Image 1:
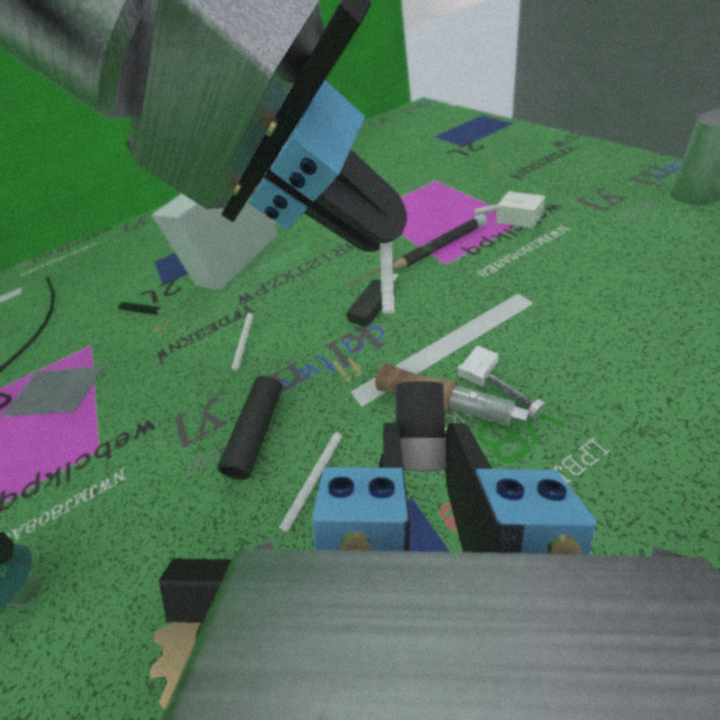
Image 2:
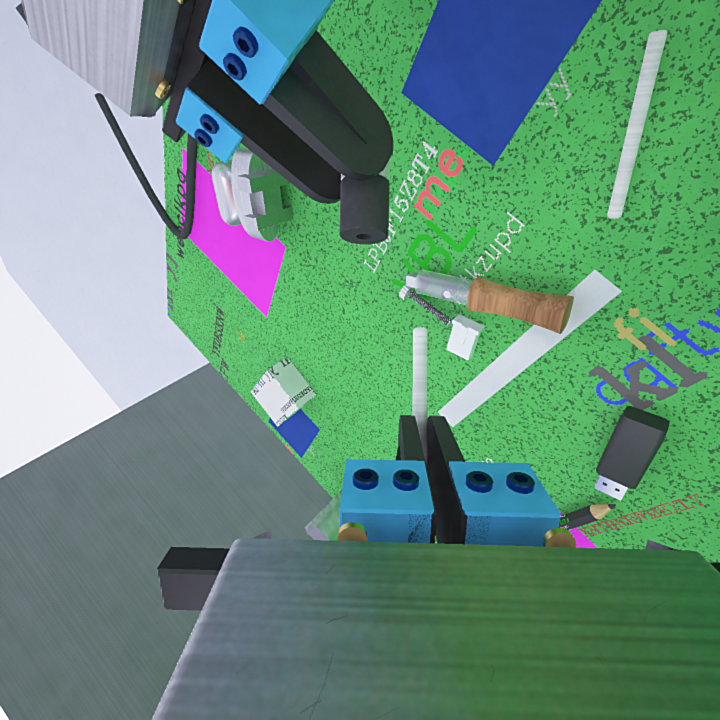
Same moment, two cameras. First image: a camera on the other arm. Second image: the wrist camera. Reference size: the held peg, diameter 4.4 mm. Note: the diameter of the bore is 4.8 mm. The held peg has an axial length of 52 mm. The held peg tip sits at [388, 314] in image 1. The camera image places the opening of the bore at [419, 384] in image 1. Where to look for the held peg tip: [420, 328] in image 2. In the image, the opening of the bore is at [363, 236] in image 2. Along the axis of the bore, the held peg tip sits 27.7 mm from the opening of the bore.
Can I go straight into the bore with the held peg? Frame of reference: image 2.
No. Tilt the held peg's rear end 2° away from the viewer, pivoting on its leading end. Shift the held peg 0.018 m to the left and 0.002 m toward the viewer. Then slide it straight in.
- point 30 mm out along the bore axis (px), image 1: [417, 293]
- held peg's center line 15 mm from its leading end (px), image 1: [386, 275]
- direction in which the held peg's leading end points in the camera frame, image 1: [0.03, 0.98, -0.19]
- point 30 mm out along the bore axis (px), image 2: [361, 333]
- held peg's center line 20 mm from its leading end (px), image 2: [420, 394]
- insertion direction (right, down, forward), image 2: [0.03, -1.00, 0.06]
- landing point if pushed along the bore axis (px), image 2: [421, 239]
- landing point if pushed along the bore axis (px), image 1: [388, 389]
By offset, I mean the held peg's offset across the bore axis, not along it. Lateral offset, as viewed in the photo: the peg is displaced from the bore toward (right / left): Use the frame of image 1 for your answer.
Left
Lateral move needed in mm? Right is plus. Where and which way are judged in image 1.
10 mm
